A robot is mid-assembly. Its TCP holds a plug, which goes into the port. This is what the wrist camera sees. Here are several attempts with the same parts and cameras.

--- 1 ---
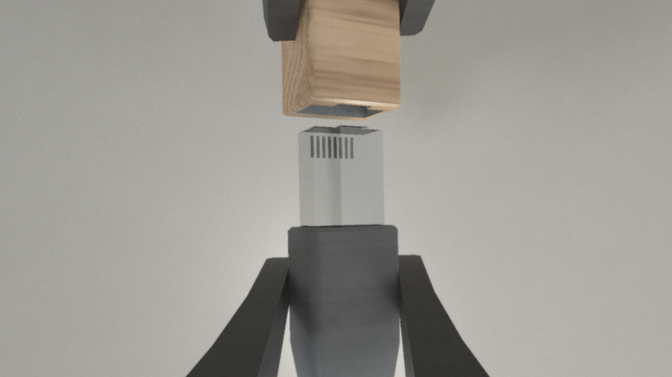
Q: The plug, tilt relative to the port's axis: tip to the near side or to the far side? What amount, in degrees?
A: 0°
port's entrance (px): (340, 111)
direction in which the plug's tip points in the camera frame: [-0.02, -1.00, 0.00]

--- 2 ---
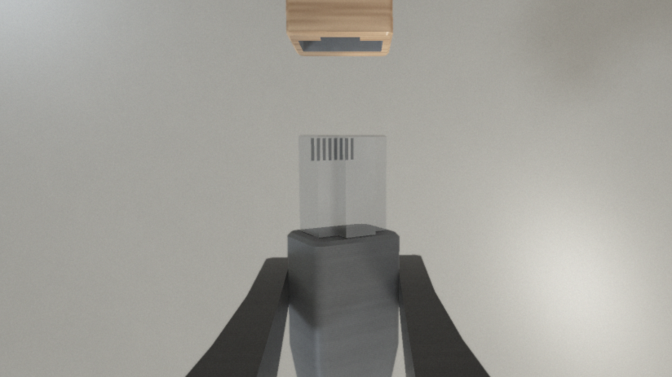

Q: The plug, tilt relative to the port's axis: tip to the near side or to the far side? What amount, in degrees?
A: 4° to the near side
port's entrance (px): (341, 46)
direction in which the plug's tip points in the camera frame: [0.00, -0.99, -0.14]

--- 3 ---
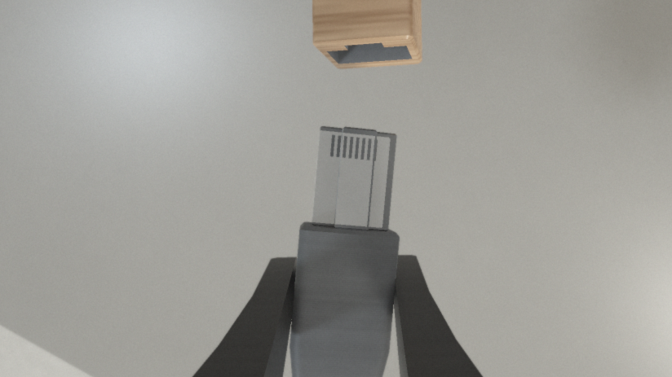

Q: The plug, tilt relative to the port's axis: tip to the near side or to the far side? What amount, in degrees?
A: 2° to the near side
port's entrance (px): (370, 55)
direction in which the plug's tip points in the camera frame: [0.09, -1.00, -0.02]

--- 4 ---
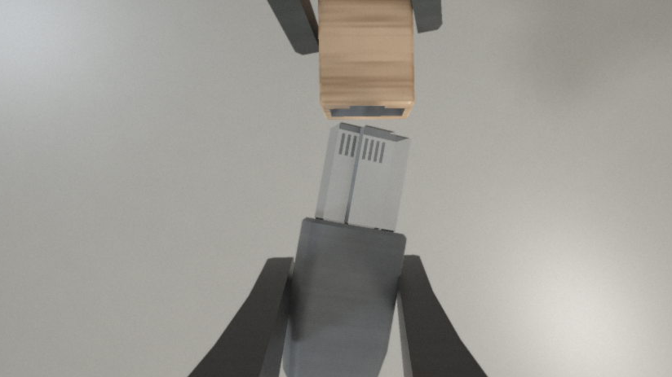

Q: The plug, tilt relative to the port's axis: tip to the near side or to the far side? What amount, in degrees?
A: 2° to the far side
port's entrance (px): (367, 112)
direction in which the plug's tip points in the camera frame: [0.17, -0.98, 0.04]
